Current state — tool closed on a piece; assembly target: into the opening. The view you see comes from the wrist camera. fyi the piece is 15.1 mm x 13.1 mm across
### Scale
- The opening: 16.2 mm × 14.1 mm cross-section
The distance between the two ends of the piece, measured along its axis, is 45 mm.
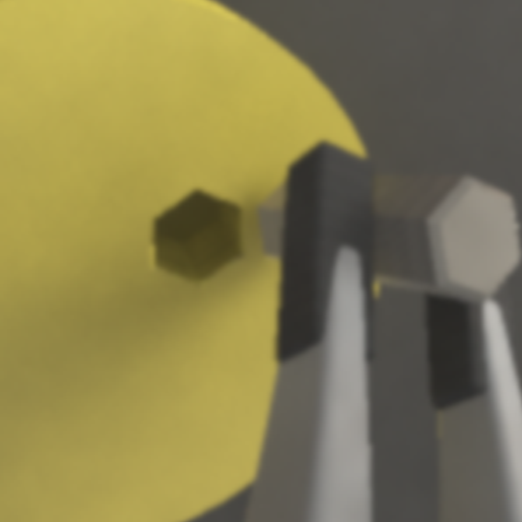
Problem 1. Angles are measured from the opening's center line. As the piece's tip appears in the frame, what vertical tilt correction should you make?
Tip tilted up
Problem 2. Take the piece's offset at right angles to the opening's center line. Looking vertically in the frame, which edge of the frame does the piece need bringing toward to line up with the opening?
The bottom edge
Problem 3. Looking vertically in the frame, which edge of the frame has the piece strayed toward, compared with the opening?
The top edge
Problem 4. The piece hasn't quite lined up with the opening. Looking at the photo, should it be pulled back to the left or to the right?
It should be pulled back to the left.
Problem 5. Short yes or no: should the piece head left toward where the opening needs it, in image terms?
Yes
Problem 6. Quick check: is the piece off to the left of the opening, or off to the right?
It's off to the right.
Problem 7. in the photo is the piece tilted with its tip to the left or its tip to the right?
left
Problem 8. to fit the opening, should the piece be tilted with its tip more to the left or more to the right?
right
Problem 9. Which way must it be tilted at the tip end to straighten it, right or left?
right
